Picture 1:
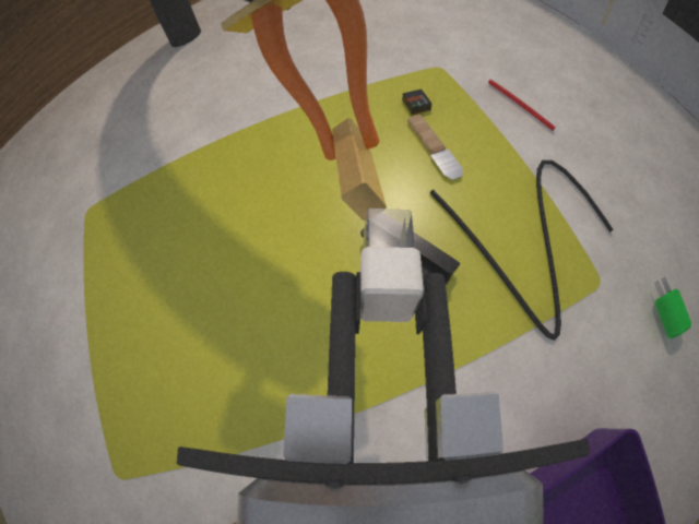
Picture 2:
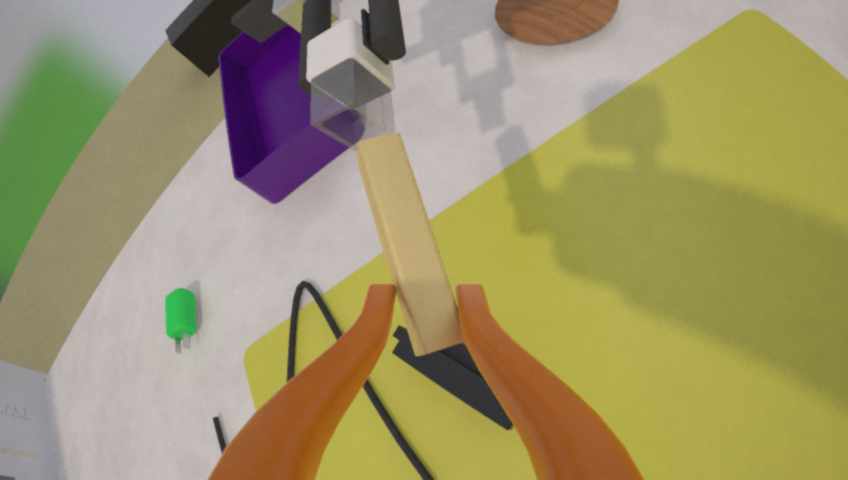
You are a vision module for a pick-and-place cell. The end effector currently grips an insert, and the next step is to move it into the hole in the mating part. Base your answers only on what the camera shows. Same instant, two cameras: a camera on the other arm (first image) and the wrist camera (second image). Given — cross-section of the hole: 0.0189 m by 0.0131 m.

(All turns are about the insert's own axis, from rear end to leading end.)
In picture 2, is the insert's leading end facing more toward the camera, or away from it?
Away
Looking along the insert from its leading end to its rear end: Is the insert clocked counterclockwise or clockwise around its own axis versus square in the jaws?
Counterclockwise
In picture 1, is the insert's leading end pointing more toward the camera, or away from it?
Toward
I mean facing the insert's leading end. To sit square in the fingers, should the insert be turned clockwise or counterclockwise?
Clockwise
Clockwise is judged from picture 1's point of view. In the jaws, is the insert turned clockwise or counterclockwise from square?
Counterclockwise
